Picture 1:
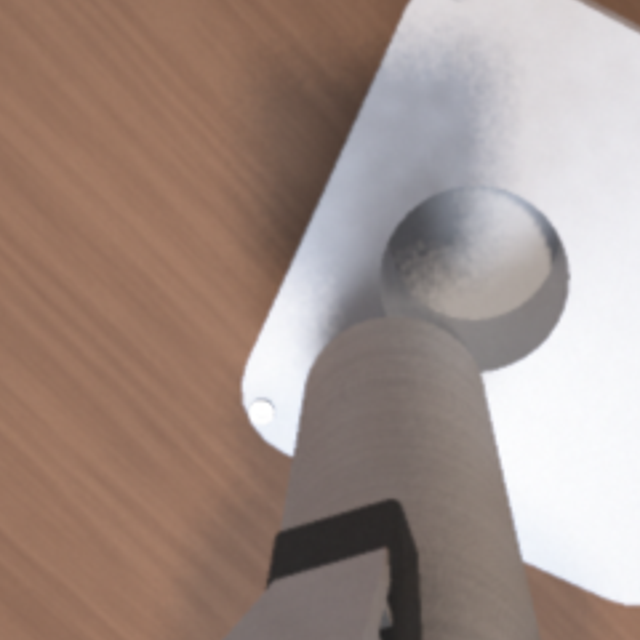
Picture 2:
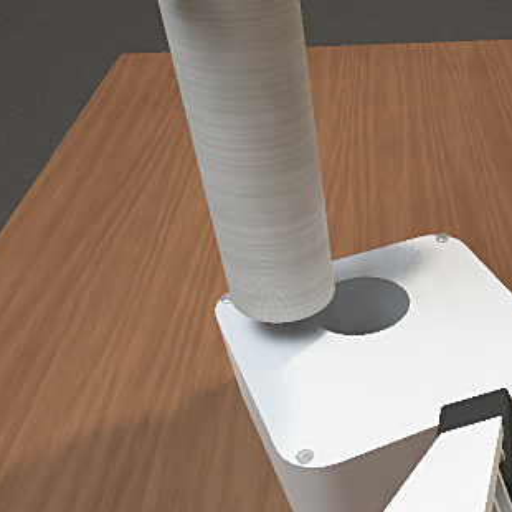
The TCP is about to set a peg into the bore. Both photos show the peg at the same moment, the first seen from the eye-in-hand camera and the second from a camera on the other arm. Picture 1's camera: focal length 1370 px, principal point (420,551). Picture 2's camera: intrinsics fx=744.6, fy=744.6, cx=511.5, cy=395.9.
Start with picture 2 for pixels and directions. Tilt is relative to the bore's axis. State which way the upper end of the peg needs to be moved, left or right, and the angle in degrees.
Left, 2.8 degrees
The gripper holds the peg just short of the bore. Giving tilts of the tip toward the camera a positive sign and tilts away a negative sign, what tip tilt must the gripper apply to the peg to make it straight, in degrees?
+1.9°
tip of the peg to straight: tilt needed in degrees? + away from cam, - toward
-1.9°
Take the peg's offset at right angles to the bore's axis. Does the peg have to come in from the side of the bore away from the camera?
No
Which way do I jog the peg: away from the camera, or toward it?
away
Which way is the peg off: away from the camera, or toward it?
toward
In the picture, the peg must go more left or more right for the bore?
More right
